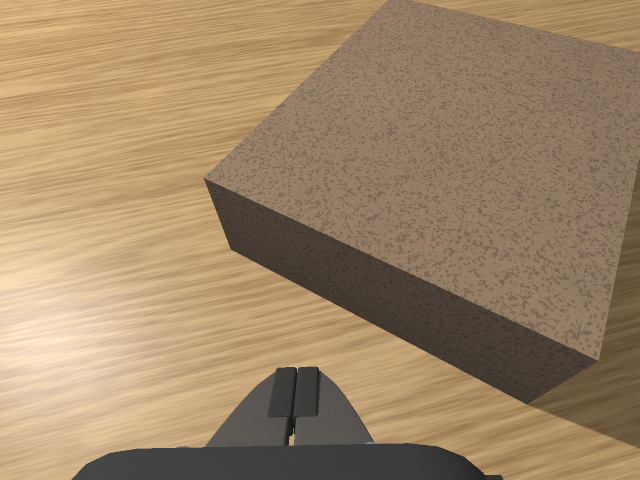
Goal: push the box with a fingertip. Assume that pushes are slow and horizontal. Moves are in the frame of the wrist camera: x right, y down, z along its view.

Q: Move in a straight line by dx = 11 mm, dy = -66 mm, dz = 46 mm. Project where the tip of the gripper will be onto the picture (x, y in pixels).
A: (330, 184)

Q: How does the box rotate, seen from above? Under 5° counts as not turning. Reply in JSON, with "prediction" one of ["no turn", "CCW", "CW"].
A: {"prediction": "CW"}

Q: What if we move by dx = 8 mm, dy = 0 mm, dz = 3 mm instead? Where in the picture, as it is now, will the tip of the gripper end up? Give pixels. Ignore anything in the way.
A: (322, 373)

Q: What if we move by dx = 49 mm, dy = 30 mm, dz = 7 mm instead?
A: (450, 461)

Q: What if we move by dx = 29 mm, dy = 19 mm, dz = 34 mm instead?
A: (375, 394)

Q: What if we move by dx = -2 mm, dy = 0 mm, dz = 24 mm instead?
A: (295, 353)

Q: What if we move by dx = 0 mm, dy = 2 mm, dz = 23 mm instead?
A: (301, 361)

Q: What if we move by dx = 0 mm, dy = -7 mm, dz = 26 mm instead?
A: (301, 332)

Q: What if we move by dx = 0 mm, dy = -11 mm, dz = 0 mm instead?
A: (297, 340)

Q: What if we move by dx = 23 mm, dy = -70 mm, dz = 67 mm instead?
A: (353, 180)
